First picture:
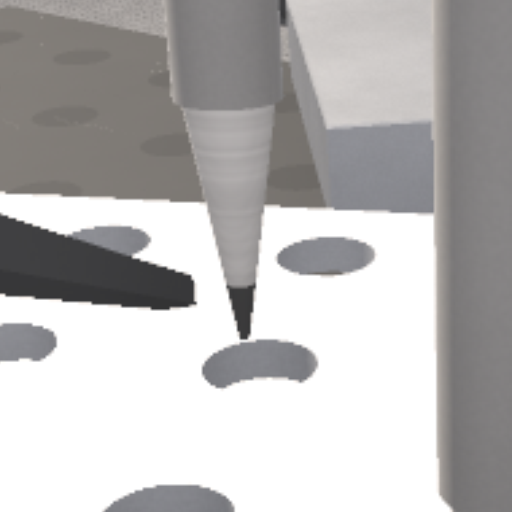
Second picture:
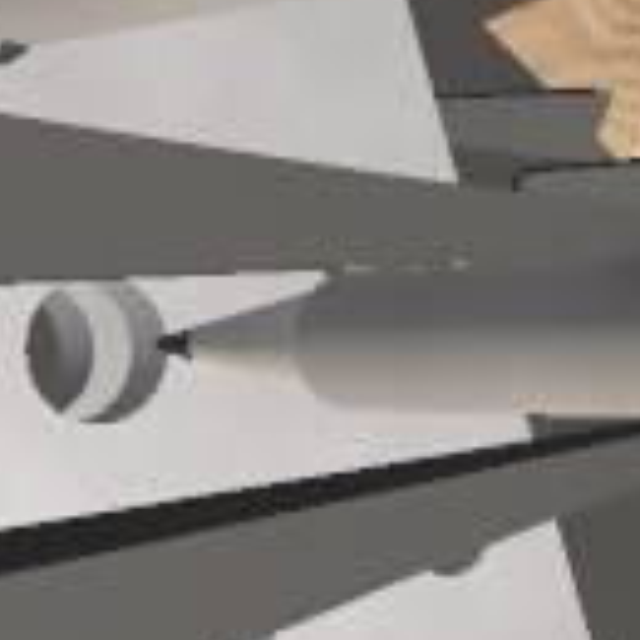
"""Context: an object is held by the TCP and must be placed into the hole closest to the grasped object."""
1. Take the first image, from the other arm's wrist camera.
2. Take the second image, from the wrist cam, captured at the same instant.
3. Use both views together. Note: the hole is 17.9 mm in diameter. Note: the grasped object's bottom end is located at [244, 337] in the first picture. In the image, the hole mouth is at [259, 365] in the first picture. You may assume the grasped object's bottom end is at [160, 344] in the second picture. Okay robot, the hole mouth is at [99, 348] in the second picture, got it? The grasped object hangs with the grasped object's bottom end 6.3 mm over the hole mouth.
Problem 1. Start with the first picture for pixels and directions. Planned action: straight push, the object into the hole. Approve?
Not yet. Swing the object's back end 4° to the near side, pivoting on its leading end. Shift the object 1.9 mm right and 2.7 mm to the far side. Then slide it straight in.

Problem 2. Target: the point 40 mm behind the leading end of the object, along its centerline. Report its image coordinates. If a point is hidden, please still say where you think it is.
[225, 60]

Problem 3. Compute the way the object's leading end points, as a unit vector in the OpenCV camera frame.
[0.00, 0.87, 0.49]

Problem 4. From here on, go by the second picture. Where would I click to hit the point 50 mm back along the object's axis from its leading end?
[452, 339]

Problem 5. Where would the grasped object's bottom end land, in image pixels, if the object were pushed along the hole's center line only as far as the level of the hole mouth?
[125, 346]

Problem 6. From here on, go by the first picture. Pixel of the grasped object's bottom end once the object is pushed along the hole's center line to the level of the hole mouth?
[248, 375]

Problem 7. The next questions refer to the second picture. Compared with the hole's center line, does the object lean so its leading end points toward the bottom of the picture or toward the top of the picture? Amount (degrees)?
up, 1°

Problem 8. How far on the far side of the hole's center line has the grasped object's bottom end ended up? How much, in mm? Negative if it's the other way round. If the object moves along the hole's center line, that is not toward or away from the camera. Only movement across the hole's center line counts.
3.3
